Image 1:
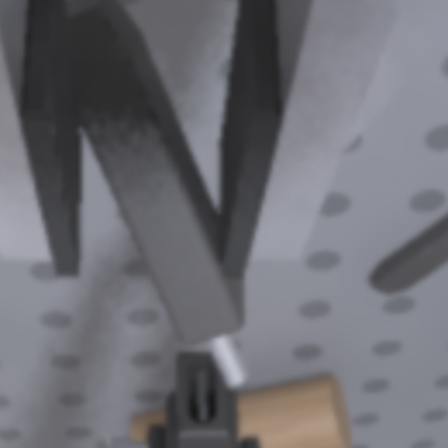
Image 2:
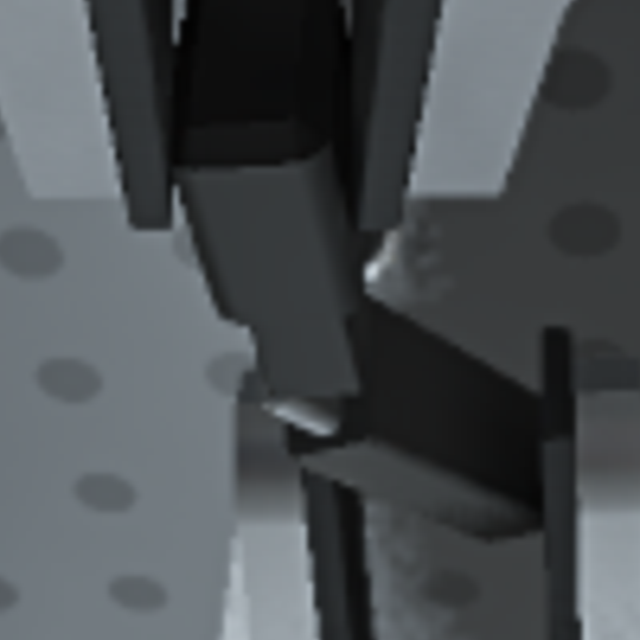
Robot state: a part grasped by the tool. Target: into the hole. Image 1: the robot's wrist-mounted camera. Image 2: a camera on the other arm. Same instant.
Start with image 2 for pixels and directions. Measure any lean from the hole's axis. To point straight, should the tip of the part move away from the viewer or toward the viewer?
away
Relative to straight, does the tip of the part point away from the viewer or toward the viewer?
toward
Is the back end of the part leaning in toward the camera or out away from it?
away
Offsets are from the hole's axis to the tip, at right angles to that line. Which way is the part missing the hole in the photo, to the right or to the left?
It's missing it to the left.
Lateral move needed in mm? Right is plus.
3.5 mm
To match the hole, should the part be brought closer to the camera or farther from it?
Closer
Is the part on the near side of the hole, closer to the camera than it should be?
No
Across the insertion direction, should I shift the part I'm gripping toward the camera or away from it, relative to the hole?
I should shift it toward the camera.
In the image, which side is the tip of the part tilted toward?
Left
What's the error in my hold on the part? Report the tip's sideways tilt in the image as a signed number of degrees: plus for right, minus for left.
-24°
